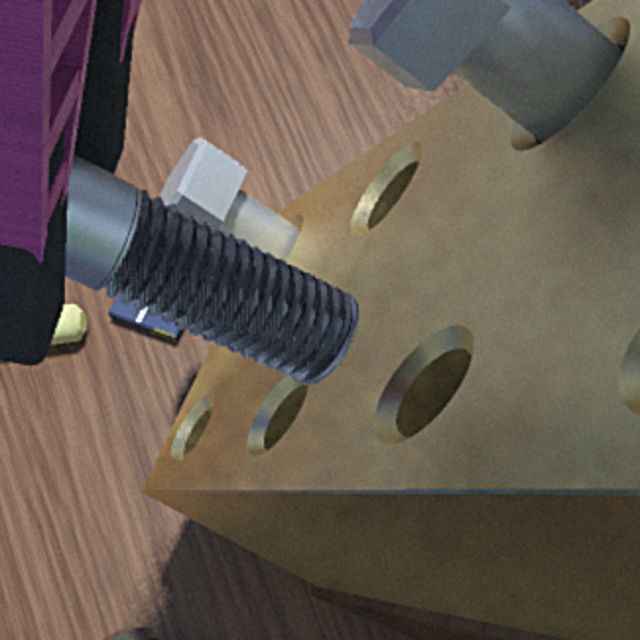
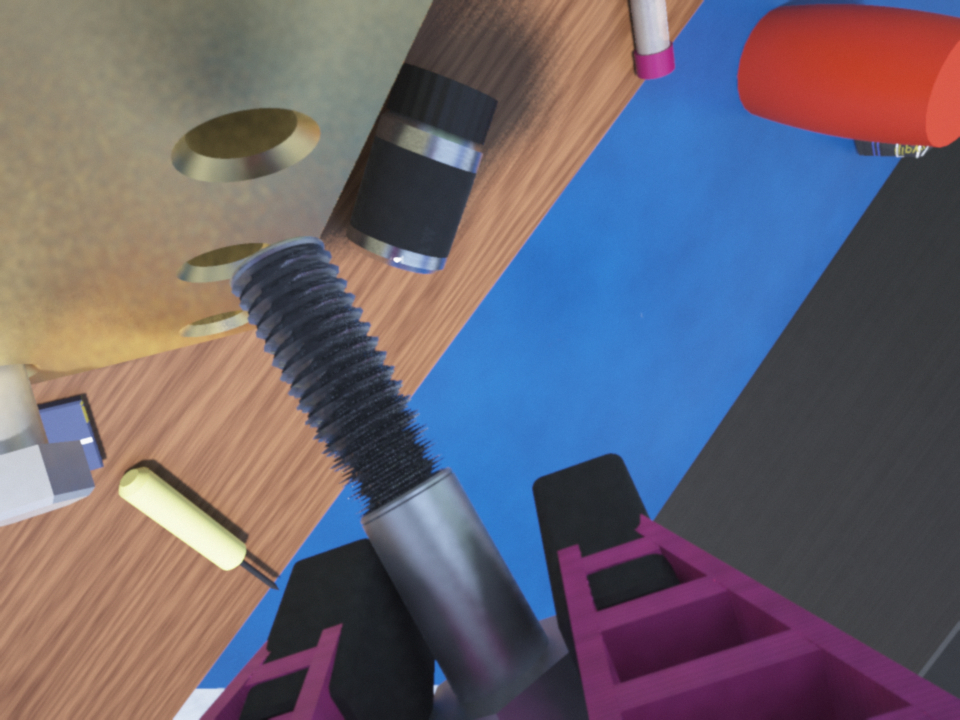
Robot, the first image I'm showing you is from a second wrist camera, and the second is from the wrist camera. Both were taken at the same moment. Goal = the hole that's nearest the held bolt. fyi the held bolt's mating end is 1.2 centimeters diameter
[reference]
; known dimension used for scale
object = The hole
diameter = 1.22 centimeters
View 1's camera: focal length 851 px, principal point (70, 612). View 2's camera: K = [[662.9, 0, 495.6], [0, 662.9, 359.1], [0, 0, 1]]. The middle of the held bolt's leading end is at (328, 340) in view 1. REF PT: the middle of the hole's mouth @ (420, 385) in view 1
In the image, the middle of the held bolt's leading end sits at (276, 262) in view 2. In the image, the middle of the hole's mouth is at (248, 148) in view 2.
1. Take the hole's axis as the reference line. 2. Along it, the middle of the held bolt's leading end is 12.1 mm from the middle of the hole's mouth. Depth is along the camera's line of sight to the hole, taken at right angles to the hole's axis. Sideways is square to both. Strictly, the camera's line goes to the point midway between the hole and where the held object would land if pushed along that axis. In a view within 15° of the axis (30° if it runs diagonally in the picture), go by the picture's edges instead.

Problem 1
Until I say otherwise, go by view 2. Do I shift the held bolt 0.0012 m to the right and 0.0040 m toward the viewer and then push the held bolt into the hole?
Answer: No. Swing the held bolt's rear end 10° to the left and 4° away from the viewer, pivoting on its tip. Then make that move, and push it straight in.
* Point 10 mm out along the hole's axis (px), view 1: (358, 345)
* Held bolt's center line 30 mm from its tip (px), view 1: (119, 241)
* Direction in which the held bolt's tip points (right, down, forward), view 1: [0.90, 0.26, 0.36]
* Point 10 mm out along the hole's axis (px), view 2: (277, 231)
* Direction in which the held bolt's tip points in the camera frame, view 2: [-0.50, -0.86, 0.08]
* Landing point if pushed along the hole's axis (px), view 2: (243, 165)
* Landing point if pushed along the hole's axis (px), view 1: (401, 387)
